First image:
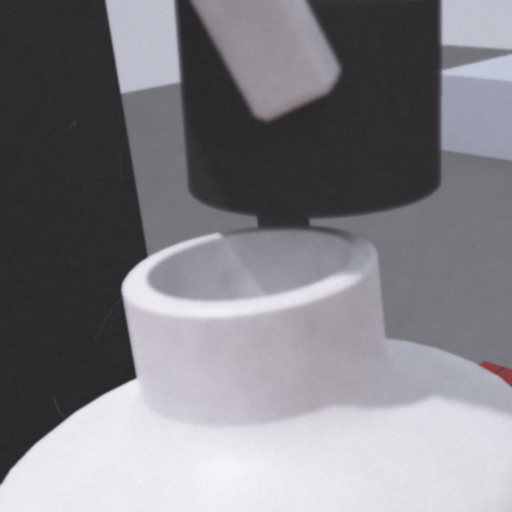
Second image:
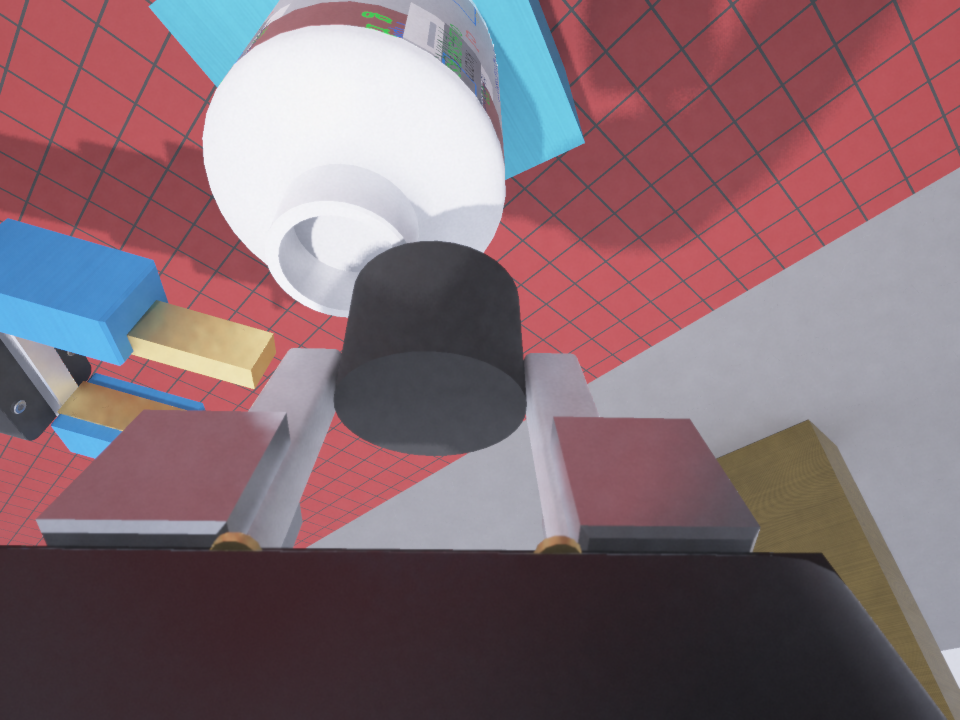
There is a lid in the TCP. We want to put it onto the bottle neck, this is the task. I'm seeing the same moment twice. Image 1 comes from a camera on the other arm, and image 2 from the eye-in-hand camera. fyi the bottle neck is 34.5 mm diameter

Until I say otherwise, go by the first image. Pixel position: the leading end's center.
(317, 182)
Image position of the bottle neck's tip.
(252, 262)
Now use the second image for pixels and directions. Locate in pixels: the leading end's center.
(436, 304)
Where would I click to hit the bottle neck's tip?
(340, 266)
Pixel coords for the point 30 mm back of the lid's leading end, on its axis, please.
(431, 410)
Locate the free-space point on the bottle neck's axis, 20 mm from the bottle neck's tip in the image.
(325, 327)
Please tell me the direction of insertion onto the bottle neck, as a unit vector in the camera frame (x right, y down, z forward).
[-0.01, -0.75, 0.66]
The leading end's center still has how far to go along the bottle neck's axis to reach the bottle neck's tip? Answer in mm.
4.9 mm
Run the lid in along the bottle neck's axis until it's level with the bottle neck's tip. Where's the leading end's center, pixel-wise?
(437, 290)
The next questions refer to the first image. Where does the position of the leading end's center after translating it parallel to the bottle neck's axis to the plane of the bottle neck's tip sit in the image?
(320, 211)
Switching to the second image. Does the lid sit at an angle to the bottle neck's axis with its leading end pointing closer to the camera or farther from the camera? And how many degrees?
Closer, 4°
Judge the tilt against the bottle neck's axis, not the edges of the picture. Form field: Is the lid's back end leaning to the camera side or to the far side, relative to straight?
The back end leans 4° to the far side.
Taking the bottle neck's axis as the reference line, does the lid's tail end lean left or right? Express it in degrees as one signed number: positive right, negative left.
+1
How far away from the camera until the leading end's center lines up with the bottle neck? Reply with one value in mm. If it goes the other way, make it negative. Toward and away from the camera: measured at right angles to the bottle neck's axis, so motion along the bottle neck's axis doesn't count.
-2.2
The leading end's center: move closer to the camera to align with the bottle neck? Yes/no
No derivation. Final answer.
Yes
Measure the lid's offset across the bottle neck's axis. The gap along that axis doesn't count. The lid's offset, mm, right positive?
23.4 mm
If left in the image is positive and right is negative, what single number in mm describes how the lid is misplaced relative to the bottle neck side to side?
-23.4 mm
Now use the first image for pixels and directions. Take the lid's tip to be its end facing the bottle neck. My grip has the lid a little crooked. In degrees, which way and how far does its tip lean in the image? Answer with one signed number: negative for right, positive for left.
4°
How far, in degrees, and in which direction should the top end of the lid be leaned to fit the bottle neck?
4° to the left
